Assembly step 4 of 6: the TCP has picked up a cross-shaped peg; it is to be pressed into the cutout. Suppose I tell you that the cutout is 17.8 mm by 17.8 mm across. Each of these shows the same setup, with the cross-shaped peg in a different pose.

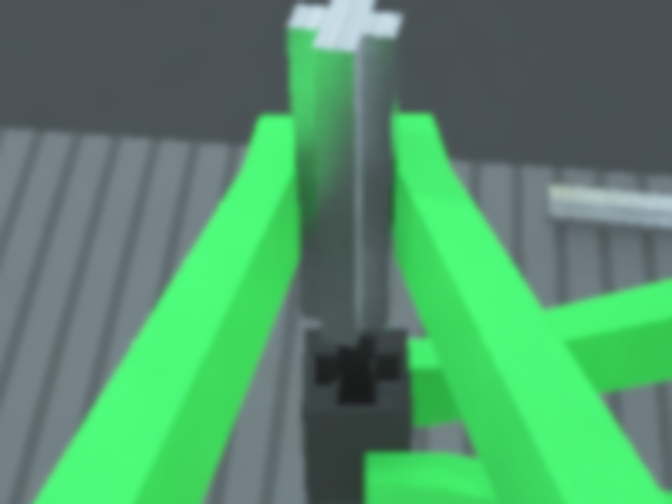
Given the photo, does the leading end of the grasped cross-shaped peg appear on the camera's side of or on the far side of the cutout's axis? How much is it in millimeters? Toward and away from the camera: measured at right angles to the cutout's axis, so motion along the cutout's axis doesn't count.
Far side, 0.1 mm

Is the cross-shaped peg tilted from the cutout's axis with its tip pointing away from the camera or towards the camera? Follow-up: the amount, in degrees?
0.0°

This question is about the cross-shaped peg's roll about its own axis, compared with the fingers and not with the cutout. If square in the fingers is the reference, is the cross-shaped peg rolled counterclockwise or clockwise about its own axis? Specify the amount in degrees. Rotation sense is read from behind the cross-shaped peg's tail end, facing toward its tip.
Clockwise, 11.8°

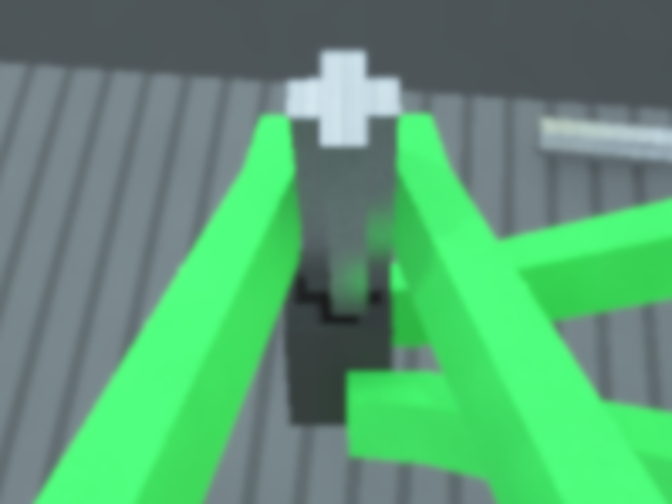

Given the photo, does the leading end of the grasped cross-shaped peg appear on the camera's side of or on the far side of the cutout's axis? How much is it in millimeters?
Far side, 0.5 mm

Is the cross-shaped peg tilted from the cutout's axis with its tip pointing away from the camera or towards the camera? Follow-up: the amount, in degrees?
Away, 18.4°

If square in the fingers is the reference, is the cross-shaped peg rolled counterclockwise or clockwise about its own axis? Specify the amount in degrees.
Counterclockwise, 0.1°

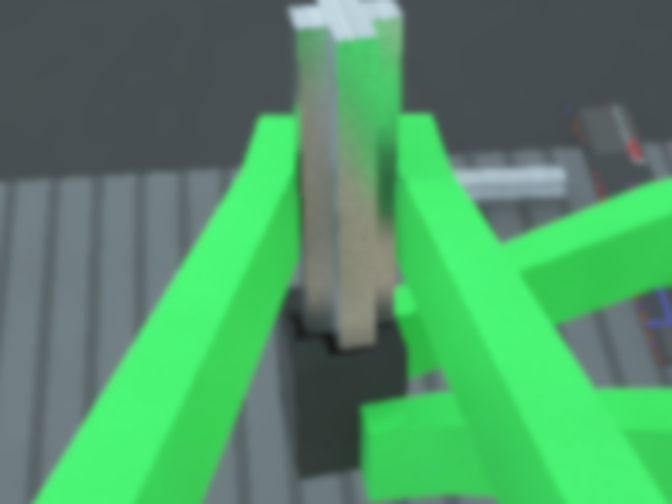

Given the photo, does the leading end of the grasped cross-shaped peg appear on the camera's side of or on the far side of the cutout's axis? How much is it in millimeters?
Far side, 0.4 mm

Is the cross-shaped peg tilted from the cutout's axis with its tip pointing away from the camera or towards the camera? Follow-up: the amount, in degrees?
0.0°

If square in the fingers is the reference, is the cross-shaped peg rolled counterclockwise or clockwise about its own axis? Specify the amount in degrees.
Counterclockwise, 12.6°

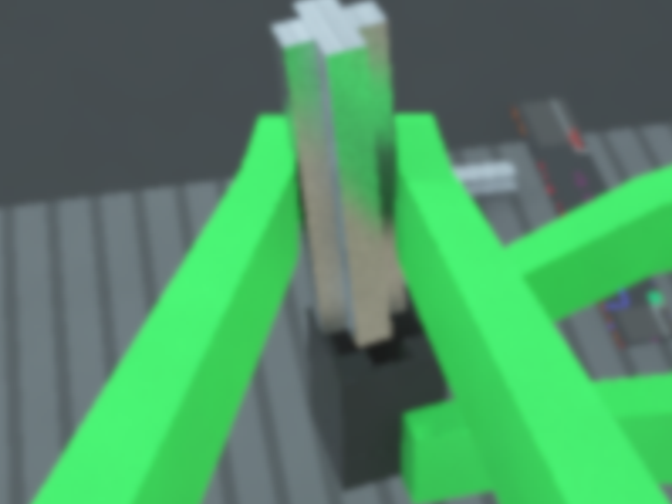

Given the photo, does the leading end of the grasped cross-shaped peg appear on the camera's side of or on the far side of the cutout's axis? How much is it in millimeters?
Camera's side, 0.6 mm

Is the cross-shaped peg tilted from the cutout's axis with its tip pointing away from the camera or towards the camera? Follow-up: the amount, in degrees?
Away, 3.5°

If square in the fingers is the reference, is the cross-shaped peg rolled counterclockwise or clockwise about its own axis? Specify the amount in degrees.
Counterclockwise, 18.9°

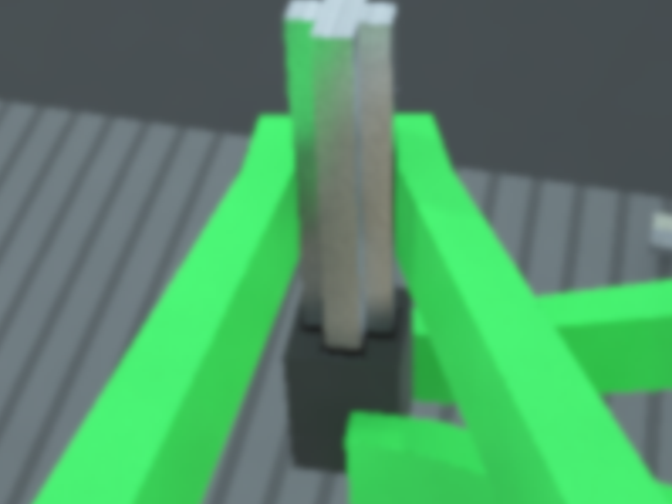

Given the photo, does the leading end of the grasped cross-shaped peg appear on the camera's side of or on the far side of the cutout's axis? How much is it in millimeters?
Far side, 0.5 mm

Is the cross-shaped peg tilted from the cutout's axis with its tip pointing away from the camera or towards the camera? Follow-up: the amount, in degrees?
Towards, 0.1°

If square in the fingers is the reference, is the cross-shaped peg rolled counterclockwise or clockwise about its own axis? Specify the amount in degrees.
Clockwise, 9.5°

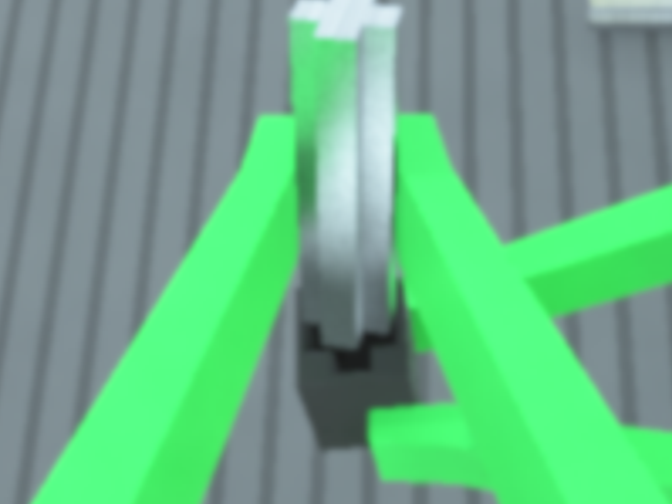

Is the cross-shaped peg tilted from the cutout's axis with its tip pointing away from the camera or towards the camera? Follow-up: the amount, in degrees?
Towards, 15.2°

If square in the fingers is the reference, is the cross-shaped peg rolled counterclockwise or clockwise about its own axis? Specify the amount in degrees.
Clockwise, 12.1°

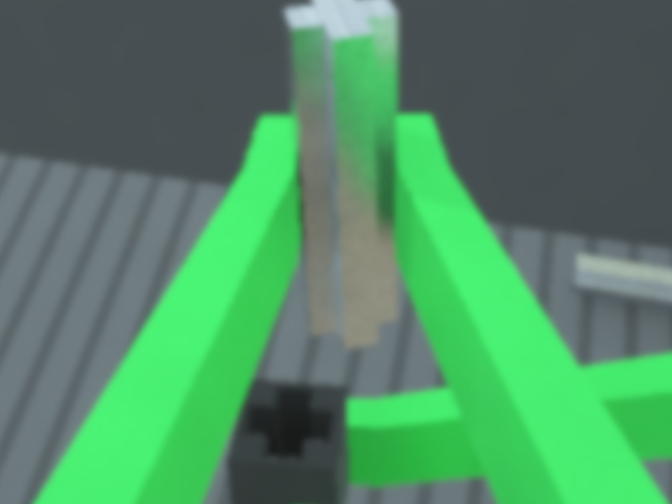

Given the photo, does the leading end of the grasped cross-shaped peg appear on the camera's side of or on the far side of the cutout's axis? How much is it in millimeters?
Far side, 1.6 mm

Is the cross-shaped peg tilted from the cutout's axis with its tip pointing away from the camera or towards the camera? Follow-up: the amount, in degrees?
Towards, 0.4°

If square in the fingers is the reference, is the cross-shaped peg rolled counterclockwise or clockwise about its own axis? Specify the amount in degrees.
Counterclockwise, 13.1°

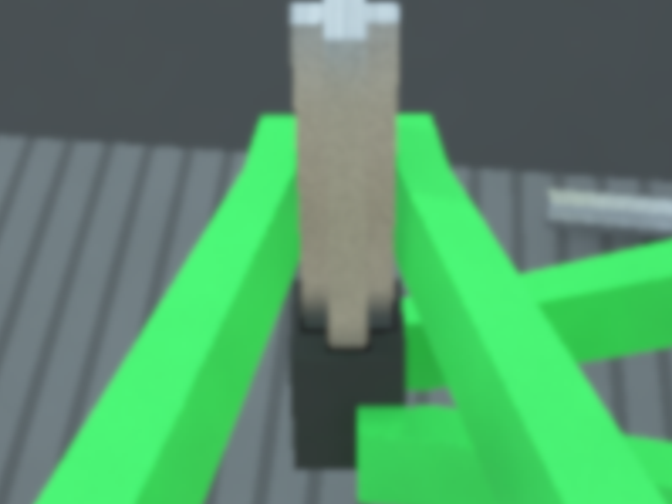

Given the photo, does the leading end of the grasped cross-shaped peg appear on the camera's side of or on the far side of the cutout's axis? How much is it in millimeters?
0.0 mm

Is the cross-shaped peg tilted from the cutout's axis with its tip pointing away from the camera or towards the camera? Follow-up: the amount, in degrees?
0.0°

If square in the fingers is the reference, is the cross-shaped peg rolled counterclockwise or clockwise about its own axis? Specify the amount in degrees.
0.0°
